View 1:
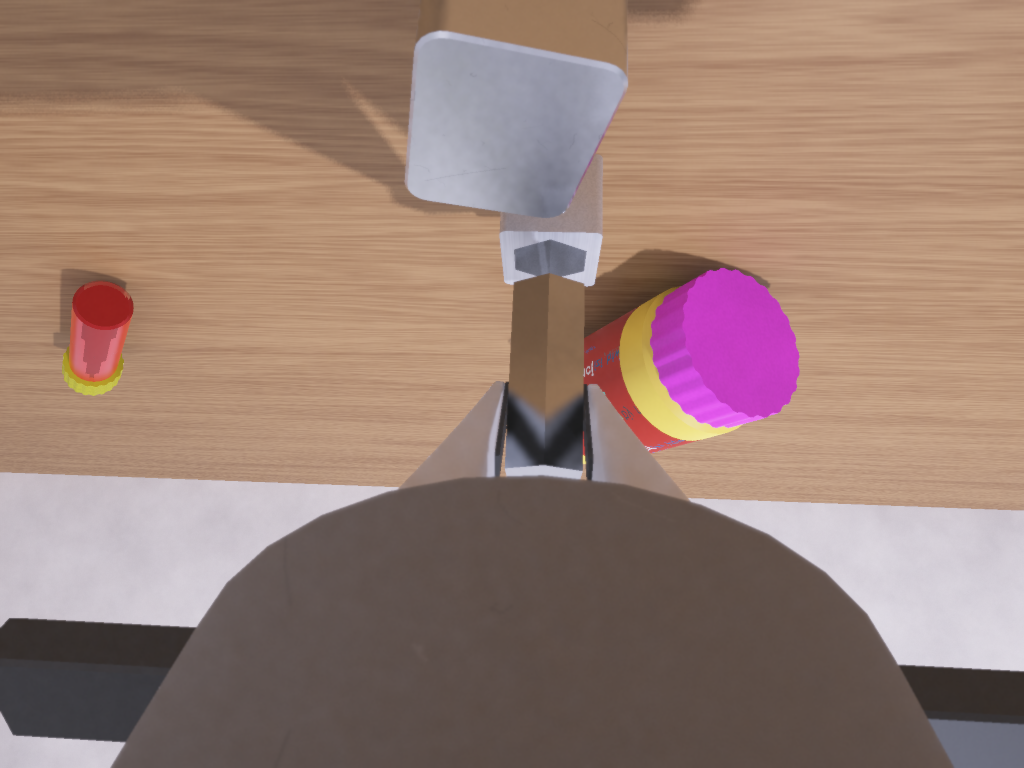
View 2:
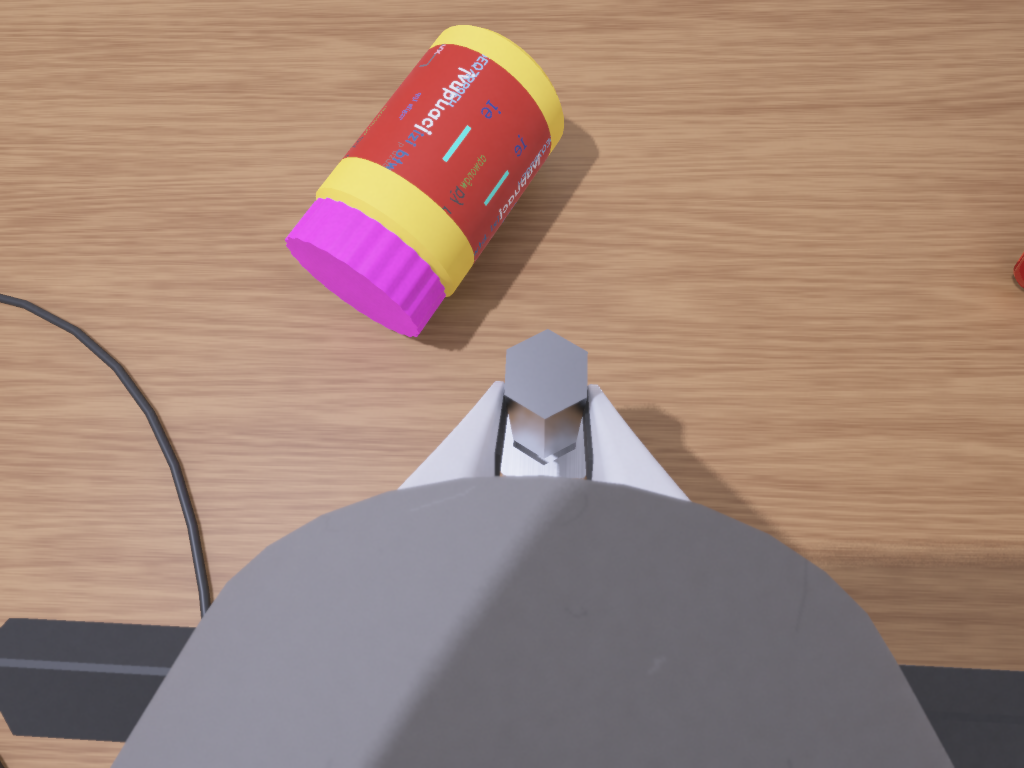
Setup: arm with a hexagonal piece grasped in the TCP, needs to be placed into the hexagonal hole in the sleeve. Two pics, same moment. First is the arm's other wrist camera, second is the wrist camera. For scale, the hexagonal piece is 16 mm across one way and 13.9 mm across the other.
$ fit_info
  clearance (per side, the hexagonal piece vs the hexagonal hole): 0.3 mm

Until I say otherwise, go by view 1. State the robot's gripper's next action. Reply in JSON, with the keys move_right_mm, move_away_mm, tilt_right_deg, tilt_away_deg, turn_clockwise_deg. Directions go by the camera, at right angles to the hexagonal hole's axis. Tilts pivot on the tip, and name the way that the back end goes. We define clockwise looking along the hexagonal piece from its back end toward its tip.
{"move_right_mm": 0.0, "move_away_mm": 0.0, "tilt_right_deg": 0, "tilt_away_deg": 0, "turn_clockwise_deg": 0}
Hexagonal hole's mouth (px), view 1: [549, 260]
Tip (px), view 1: [548, 291]
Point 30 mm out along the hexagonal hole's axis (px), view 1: [545, 400]
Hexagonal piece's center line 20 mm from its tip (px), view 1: [546, 386]
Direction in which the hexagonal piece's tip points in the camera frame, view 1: [0.04, -0.95, 0.32]
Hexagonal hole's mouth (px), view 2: [544, 429]
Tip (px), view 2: [545, 423]
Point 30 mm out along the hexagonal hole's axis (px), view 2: [546, 395]
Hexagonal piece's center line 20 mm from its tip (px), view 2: [545, 399]
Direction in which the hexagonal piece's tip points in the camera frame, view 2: [0.04, 0.29, 0.96]
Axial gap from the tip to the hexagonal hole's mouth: 7.1 mm
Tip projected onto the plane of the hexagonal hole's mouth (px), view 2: [544, 430]
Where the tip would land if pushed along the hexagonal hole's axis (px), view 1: [549, 260]
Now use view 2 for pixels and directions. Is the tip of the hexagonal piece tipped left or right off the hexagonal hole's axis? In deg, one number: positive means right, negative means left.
0
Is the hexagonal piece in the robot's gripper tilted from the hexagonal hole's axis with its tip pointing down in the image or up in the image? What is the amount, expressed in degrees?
0°
